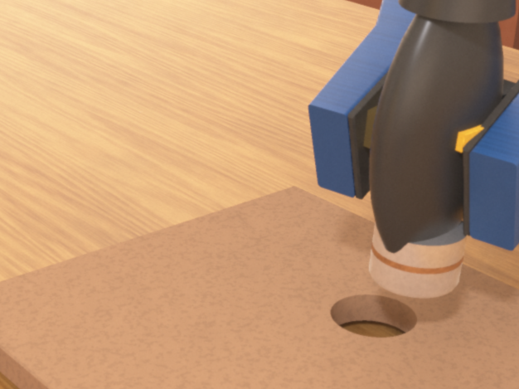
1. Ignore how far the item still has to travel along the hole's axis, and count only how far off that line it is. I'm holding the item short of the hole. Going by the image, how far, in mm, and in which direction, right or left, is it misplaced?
6.8 mm, right

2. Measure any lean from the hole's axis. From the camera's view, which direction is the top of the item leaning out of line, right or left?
Right

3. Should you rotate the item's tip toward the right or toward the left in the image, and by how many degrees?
Toward the right, 1.8°

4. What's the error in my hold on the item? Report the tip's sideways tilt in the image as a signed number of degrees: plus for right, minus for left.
-1.8°

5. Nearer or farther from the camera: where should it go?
farther

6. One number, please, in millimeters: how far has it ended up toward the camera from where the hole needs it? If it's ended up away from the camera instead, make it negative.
+5.1 mm

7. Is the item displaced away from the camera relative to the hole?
No
